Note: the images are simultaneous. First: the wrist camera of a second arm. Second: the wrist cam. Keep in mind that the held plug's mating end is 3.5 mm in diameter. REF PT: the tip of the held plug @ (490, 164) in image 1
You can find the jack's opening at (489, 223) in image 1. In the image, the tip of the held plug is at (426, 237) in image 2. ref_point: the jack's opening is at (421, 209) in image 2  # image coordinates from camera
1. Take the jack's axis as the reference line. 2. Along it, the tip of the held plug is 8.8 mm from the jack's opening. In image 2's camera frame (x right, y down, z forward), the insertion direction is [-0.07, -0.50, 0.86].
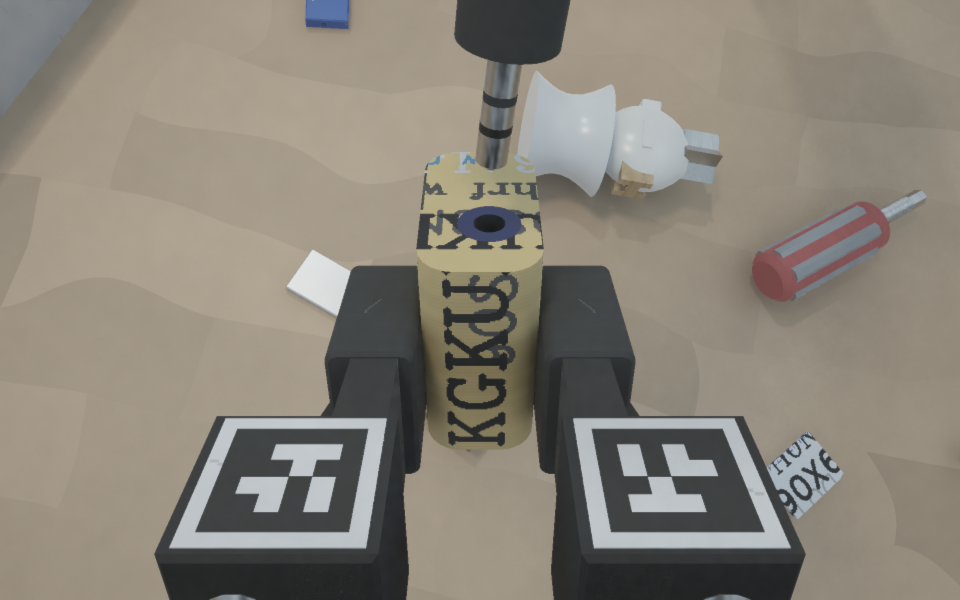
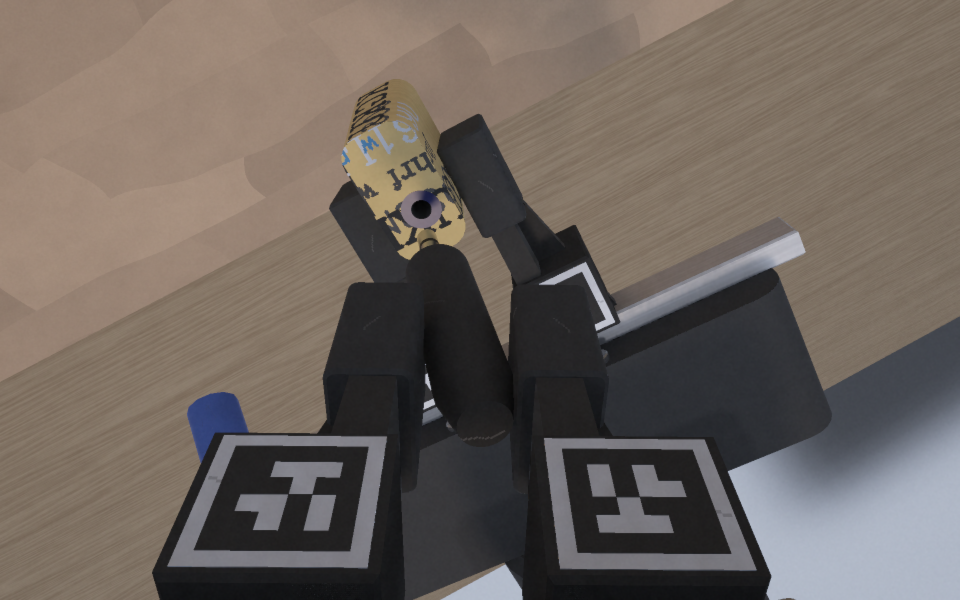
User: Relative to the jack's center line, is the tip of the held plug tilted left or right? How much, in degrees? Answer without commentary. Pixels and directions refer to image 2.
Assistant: left, 7°

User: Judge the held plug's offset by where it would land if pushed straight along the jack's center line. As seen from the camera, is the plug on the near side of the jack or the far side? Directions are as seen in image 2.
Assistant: far

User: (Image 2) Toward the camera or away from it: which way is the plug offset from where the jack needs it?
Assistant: Away

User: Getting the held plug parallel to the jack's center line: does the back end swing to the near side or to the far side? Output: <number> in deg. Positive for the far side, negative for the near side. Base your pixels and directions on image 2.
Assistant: 0

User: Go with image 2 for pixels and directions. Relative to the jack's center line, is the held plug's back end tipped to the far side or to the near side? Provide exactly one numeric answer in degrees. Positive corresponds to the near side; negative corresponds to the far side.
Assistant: 0
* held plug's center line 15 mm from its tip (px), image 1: (509, 30)
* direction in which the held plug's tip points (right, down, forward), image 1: [-0.11, 0.73, 0.67]
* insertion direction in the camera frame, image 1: [0.00, 0.77, 0.63]
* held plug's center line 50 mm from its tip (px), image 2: (480, 410)
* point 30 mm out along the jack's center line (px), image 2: (421, 288)
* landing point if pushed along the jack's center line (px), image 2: (426, 216)
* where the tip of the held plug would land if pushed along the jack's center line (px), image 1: (489, 231)

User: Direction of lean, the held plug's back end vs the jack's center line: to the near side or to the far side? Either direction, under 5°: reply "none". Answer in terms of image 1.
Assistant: none

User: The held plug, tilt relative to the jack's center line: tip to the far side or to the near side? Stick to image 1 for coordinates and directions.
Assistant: far side
